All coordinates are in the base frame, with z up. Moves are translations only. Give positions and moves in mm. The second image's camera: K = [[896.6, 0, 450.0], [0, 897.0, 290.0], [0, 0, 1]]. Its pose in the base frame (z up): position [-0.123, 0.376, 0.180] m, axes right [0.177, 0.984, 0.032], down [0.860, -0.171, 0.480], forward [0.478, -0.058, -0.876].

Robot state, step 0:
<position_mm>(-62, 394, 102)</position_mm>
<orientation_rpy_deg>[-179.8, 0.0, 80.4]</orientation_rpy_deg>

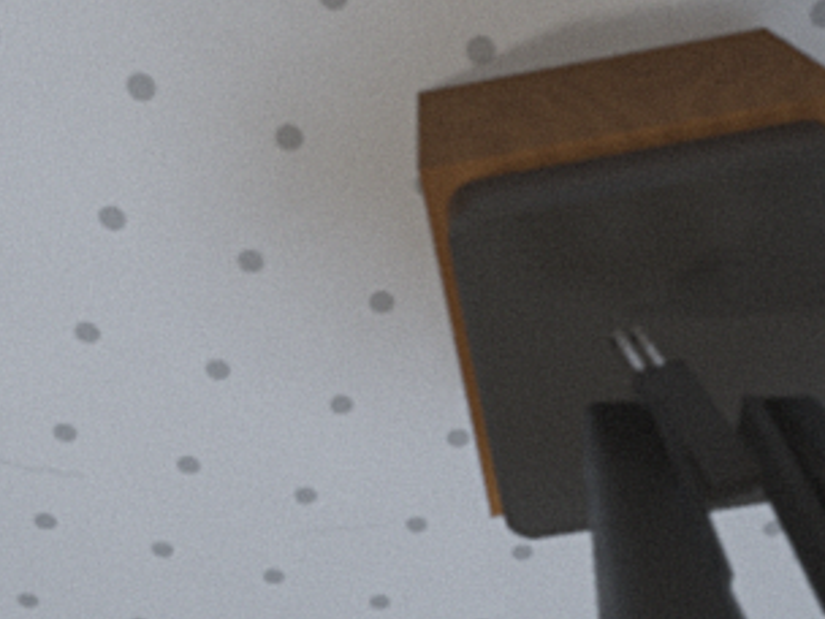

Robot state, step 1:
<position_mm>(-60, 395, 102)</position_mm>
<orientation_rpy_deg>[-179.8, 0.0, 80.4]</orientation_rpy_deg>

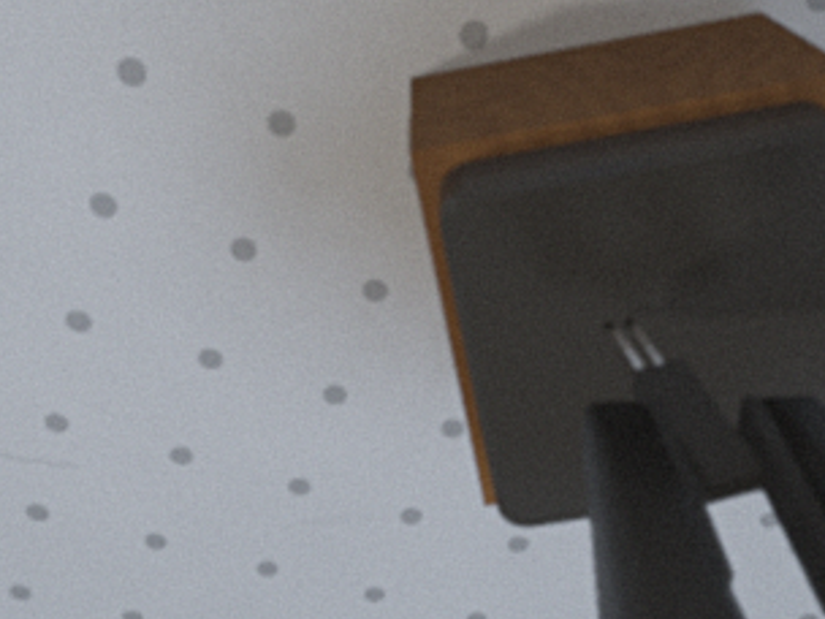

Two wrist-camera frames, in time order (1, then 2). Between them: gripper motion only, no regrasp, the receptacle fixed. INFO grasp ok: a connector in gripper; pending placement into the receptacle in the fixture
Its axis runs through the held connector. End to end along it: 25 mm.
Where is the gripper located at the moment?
(-60, 395, 102)
